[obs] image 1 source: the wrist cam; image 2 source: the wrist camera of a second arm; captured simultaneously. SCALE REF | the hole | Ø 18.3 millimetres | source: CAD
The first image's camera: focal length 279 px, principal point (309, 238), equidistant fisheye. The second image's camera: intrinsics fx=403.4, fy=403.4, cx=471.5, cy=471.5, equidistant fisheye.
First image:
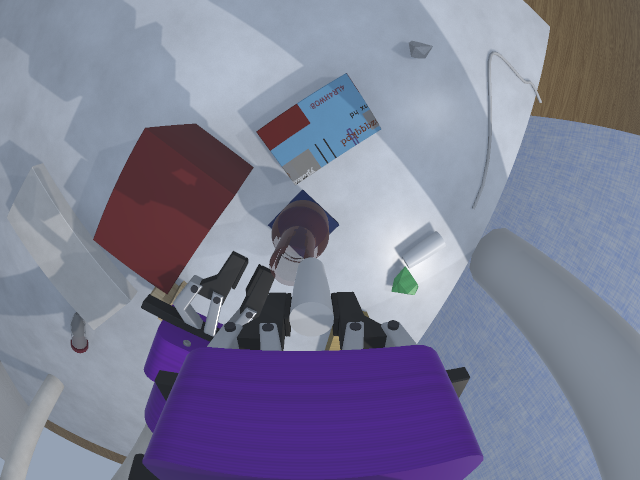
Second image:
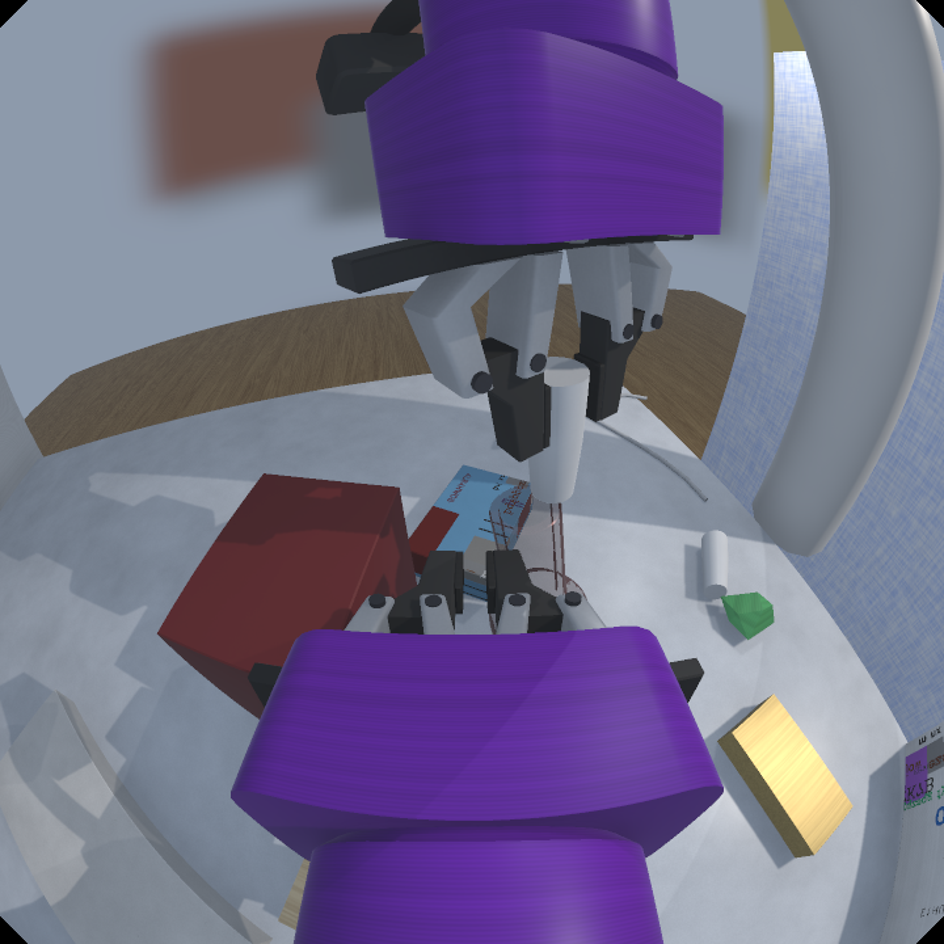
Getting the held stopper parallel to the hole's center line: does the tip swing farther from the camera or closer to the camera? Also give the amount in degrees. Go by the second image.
3 degrees closer
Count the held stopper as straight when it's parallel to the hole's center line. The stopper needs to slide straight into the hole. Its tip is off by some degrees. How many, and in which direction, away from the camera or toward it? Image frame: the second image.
3 degrees, away from the camera.
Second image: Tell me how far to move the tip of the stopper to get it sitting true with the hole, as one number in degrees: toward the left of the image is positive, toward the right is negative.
-6°
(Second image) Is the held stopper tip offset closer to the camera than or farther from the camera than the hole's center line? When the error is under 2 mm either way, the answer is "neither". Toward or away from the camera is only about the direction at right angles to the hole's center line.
farther
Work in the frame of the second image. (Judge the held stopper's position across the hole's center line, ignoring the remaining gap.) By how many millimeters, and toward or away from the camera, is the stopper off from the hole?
6 mm away from the camera.
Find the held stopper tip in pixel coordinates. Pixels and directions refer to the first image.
(311, 269)
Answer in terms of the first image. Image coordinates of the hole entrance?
(290, 266)
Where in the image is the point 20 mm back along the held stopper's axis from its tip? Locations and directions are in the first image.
(311, 288)
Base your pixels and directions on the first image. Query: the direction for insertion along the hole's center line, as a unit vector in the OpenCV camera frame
[0.05, -0.28, 0.96]
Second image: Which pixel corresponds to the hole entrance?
(525, 507)
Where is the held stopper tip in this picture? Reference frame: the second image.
(552, 488)
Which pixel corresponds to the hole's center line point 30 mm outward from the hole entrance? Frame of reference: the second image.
(513, 432)
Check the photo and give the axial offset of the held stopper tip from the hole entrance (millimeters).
2
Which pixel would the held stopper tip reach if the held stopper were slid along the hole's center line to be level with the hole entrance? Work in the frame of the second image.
(552, 492)
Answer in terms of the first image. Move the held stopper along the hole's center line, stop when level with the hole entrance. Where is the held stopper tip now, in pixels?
(311, 268)
